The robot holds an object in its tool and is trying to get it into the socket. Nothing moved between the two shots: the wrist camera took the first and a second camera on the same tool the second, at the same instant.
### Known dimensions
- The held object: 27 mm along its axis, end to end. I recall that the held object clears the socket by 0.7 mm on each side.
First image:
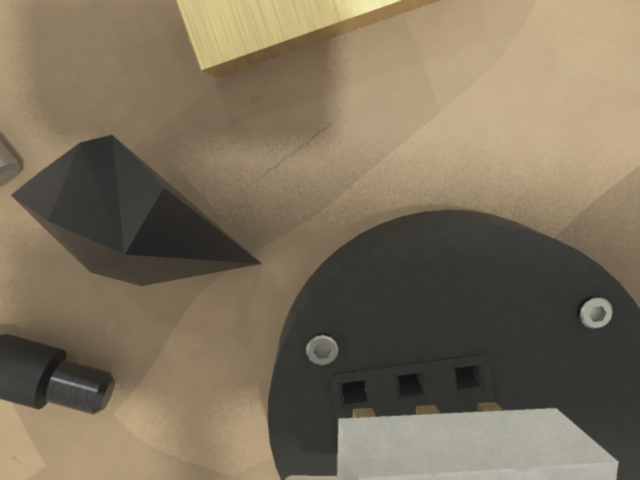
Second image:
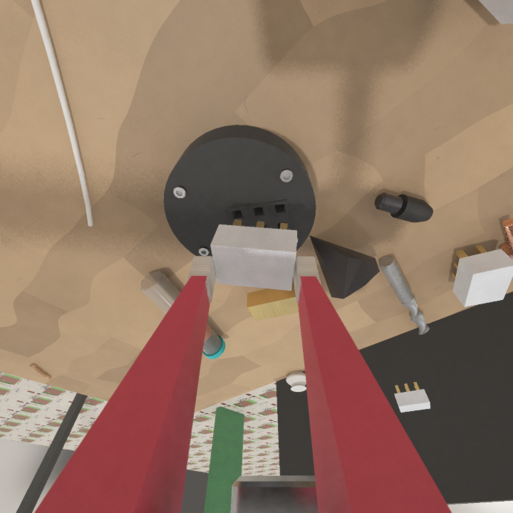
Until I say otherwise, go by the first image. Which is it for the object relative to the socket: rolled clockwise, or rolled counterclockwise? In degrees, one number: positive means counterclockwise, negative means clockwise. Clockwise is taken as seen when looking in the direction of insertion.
-9
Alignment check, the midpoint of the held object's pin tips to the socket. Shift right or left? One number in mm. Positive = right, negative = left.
0
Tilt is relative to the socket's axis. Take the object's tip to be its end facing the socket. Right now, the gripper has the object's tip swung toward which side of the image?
Left
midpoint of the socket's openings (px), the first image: (414, 412)
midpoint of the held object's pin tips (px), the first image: (423, 443)
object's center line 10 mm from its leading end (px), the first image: (442, 475)
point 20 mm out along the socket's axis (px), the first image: (434, 471)
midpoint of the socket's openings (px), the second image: (260, 221)
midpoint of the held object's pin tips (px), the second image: (260, 233)
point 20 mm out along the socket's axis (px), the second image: (260, 242)
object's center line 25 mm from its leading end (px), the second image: (253, 265)
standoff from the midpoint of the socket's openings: 12 mm
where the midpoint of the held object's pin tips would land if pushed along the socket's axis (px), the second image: (260, 221)
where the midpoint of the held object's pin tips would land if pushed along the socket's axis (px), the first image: (412, 412)
